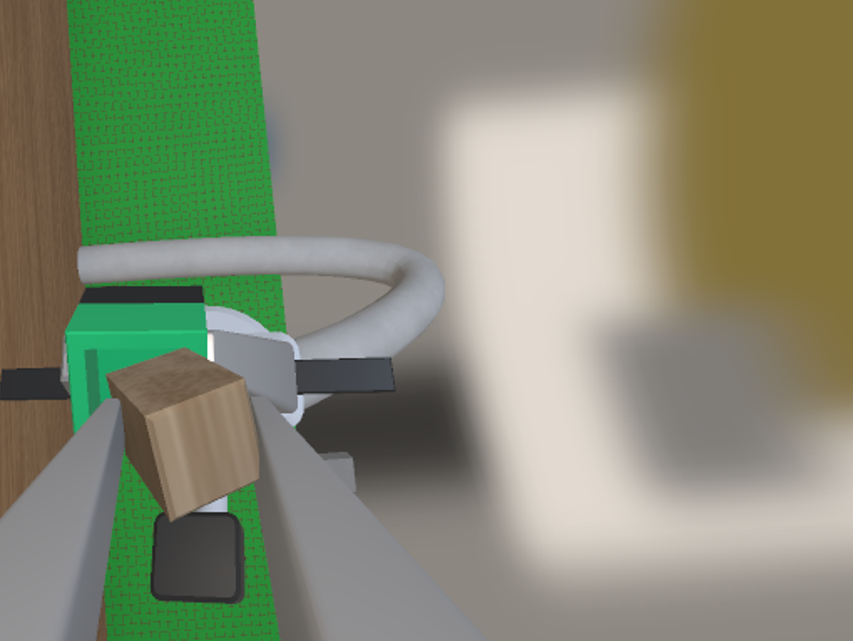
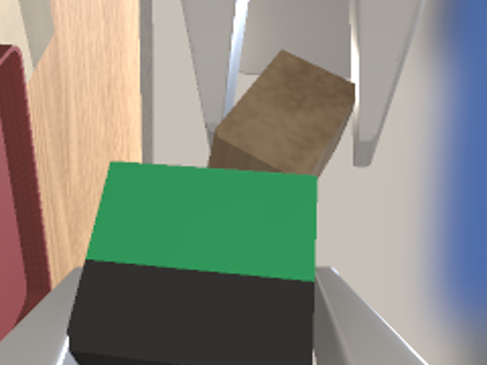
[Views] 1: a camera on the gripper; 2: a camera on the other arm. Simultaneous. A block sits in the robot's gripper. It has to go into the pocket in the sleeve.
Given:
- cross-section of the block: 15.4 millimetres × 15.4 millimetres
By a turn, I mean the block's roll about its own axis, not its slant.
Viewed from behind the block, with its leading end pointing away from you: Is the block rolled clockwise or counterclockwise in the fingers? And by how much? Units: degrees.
counterclockwise, 13.1°
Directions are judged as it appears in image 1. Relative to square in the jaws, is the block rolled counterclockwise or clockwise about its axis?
counterclockwise
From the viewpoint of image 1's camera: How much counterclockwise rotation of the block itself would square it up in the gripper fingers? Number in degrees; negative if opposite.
-13.1
